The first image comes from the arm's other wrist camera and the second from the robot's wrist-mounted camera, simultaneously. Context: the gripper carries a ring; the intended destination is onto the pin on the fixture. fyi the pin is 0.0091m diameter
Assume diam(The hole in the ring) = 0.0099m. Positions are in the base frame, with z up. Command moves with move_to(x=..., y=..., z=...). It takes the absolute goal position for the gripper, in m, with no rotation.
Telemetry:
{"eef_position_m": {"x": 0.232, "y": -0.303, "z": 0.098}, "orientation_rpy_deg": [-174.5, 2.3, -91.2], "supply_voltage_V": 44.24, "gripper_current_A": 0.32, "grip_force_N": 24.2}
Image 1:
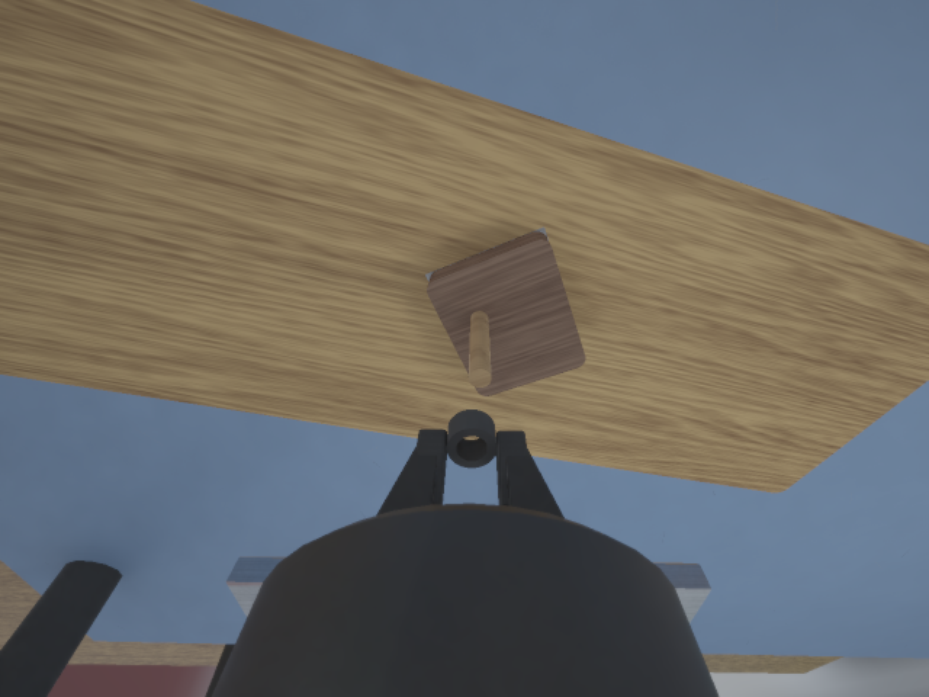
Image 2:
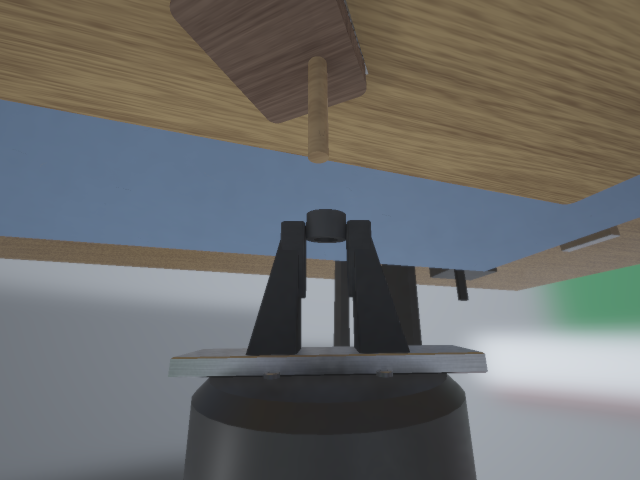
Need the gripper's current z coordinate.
0.098 m
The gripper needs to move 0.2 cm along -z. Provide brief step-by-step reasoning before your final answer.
Now at {"x": 0.232, "y": -0.303, "z": 0.098}
Move by {"x": 0.000, "y": 0.000, "z": -0.002}
x: 0.232 + 0.000 = 0.232
y: -0.303 + 0.000 = -0.303
z: 0.098 - 0.002 = 0.096
=> move_to(x=0.232, y=-0.303, z=0.096)
